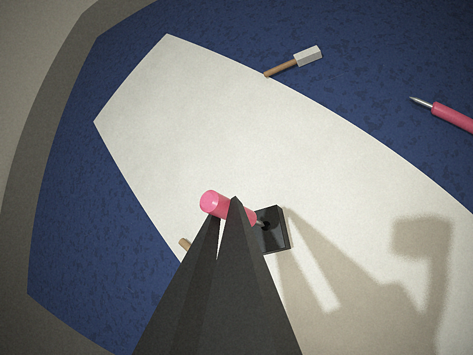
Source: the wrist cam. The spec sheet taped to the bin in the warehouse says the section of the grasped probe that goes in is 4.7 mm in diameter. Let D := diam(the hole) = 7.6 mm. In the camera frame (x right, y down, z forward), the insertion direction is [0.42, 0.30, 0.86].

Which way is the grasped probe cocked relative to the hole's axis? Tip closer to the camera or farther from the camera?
closer
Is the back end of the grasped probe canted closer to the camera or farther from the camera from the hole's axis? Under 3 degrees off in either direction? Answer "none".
farther
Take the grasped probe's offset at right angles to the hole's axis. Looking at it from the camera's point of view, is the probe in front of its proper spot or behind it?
front
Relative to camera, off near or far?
Near
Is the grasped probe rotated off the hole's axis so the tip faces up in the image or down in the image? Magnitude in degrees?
0 degrees
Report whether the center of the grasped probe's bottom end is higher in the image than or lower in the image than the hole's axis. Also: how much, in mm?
0 mm
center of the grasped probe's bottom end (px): [264, 225]
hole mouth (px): [265, 225]
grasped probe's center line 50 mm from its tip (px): [229, 210]
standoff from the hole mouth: 12 mm
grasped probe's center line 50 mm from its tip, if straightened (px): [236, 214]
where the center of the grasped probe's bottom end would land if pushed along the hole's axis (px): [269, 227]
